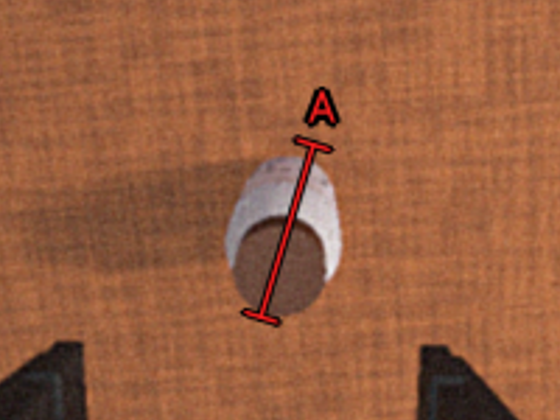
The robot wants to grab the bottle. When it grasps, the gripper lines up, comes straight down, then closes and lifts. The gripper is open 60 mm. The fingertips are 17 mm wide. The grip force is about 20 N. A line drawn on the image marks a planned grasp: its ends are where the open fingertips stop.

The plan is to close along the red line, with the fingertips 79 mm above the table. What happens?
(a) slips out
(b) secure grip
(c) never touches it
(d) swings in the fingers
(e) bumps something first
b
